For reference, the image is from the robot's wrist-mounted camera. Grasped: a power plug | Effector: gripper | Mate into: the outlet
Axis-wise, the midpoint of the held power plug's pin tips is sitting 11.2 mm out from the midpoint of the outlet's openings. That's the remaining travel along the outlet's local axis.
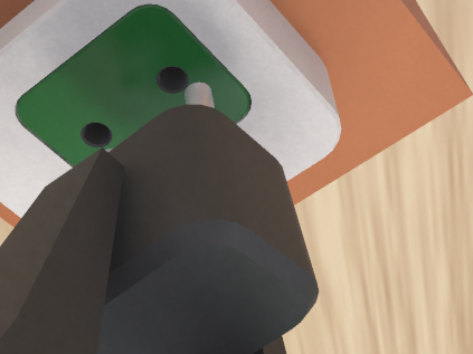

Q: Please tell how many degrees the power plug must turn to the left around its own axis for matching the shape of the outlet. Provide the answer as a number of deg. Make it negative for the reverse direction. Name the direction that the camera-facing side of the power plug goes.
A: 0
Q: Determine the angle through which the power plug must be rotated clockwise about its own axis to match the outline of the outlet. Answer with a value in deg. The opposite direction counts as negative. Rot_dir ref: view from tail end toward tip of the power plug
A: 0
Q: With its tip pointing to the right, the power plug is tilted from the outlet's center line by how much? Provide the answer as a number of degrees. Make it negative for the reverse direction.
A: -9
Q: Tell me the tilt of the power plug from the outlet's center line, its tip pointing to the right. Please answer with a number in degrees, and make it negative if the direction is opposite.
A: -9
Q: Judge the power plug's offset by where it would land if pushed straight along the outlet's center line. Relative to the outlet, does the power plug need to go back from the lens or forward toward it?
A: Back from the lens, 5 mm.
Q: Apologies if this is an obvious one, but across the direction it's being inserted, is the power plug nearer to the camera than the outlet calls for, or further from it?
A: nearer
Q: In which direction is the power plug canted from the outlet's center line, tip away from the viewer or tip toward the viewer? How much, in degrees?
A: 3° toward
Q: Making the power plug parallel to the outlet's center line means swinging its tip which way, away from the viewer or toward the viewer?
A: Away
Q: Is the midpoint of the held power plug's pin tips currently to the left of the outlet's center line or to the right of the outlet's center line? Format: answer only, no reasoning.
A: Right
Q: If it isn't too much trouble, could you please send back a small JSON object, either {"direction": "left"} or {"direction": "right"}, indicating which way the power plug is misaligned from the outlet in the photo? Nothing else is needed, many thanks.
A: {"direction": "right"}
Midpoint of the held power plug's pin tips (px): (154, 124)
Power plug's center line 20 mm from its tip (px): (160, 217)
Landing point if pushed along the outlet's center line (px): (160, 87)
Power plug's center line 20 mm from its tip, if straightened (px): (139, 210)
